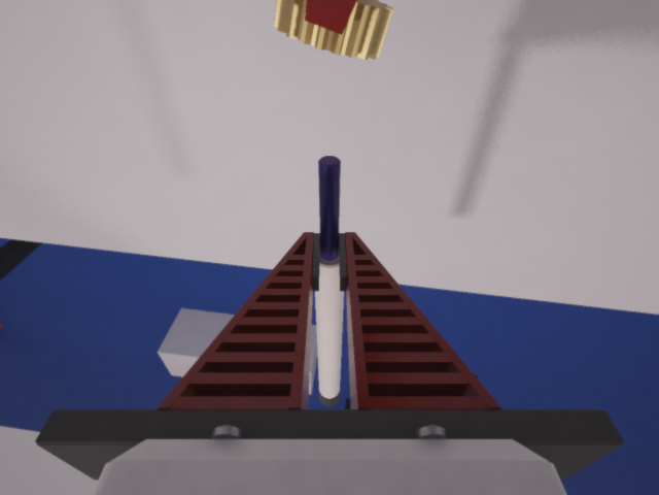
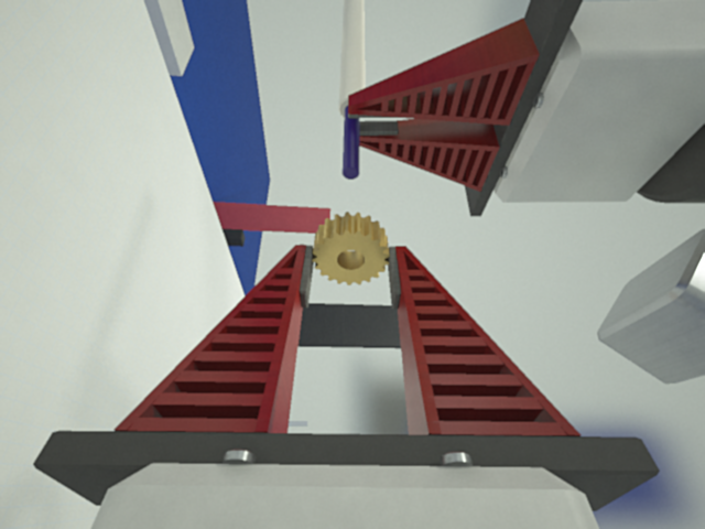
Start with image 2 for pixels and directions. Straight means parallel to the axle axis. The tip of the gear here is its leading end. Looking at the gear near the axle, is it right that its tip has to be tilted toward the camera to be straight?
Yes
